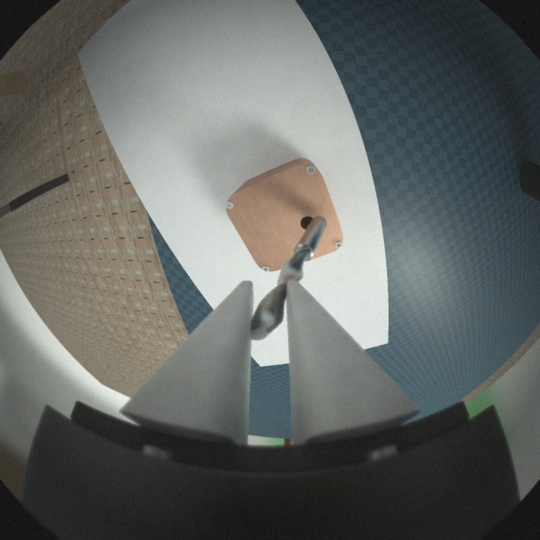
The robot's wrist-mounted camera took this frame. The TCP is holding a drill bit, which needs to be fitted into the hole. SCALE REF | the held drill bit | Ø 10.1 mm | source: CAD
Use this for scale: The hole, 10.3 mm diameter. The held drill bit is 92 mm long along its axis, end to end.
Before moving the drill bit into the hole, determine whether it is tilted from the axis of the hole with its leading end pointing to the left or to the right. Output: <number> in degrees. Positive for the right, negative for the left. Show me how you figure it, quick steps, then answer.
Leading end at [319, 222]
50 mm back along its center line: [297, 263]
If it were straight, that would be at [330, 265]
The difference has a component of 31.7 px to the left
At about 2.21 px/mm, that's 31.7 / 2.21 = 14.3 mm
Its rear end leans asin(14.3 / 50) = 17° that way, so its leading end points to the right
=> 17
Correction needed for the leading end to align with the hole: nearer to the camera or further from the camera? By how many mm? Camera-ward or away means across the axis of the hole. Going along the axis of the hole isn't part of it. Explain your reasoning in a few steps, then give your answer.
Leading end at [319, 222], hole at [307, 223]
Gap along the axis ≈ 7.4 mm
Pushed straight in, it lands at [318, 218]
Its miss has a component of 2.9 px nearer to the camera
Scale that way ≈ 1.35 px/mm
Offset = 2.9 / 1.35 = 2.1 mm
=> Further, 2.1 mm
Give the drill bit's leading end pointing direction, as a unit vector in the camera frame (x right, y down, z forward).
[0.39, -0.55, 0.74]
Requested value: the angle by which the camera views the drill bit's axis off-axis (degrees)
25°
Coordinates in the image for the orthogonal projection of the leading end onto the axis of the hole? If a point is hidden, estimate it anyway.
[308, 227]
